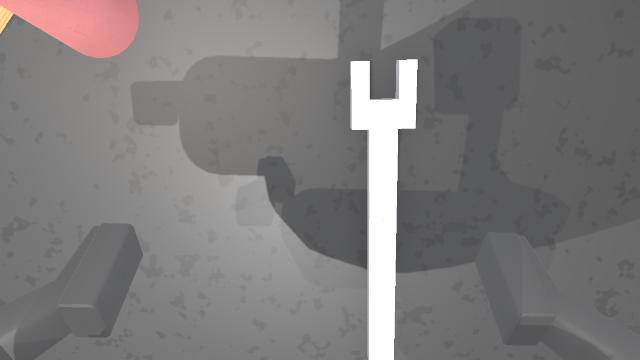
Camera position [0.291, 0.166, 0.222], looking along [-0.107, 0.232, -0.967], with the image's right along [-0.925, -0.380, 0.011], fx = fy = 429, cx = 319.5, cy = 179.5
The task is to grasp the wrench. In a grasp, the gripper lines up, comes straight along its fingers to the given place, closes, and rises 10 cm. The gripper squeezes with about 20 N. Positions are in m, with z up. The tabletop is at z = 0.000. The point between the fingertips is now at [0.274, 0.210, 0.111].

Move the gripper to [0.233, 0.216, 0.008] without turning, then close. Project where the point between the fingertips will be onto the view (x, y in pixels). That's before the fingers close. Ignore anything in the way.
[381, 202]

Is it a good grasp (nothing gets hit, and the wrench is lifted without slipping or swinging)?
Yes.
